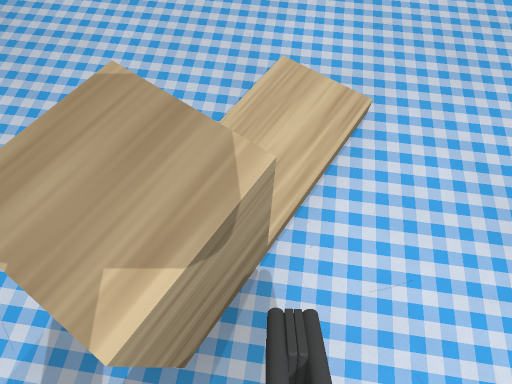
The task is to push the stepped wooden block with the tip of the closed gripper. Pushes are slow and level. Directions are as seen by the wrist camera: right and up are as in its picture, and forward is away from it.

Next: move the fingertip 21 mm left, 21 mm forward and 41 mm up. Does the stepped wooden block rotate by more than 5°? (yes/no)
yes

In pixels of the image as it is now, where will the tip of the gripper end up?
(225, 190)

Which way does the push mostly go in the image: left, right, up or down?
up

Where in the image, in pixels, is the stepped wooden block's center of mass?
(185, 211)

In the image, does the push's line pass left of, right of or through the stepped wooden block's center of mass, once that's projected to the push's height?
Right of it
